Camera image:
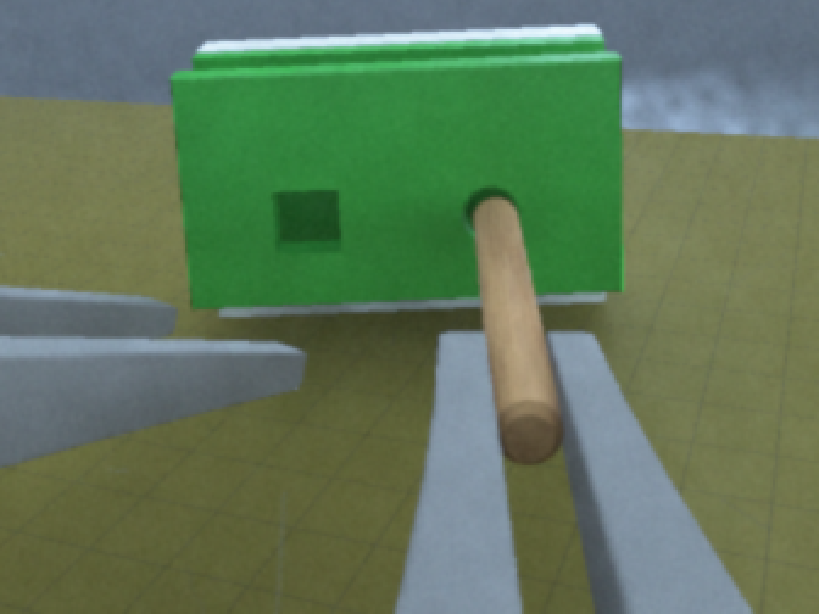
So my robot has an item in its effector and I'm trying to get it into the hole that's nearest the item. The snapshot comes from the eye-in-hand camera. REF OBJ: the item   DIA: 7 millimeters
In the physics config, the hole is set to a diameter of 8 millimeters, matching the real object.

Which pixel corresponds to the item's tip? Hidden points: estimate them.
(495, 217)

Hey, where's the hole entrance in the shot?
(490, 214)

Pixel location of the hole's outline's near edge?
(486, 191)

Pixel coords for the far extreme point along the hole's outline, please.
(494, 237)

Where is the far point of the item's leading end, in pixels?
(498, 231)

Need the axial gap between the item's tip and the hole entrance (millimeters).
1.4 mm

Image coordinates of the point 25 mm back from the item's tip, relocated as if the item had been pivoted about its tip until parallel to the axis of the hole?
(506, 279)

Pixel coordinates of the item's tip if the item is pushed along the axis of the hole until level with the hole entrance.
(494, 214)

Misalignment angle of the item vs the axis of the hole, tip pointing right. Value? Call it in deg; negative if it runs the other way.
1

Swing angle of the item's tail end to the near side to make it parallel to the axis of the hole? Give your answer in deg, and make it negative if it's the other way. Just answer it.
-1
